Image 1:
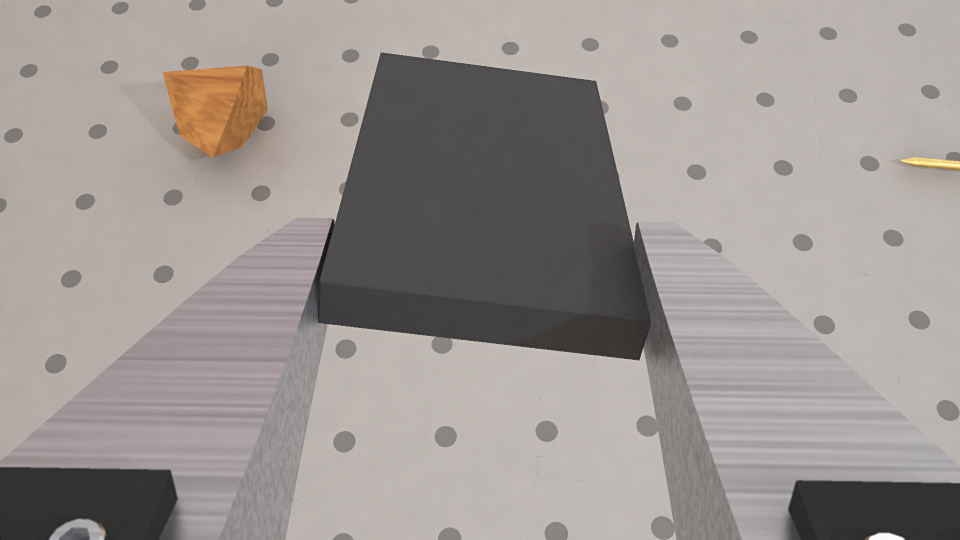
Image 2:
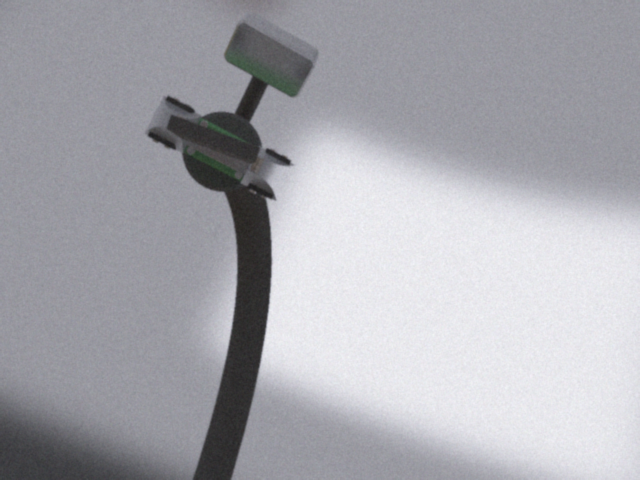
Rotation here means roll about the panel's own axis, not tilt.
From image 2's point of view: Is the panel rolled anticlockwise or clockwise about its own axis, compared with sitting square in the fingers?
Anticlockwise

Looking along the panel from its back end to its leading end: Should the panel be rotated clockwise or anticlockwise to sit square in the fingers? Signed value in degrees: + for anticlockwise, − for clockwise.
7

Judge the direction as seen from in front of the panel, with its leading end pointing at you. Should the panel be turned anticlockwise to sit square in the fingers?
No

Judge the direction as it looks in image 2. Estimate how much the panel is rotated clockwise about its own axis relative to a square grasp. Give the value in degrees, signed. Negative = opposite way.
-7

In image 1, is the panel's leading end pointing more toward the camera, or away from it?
Away
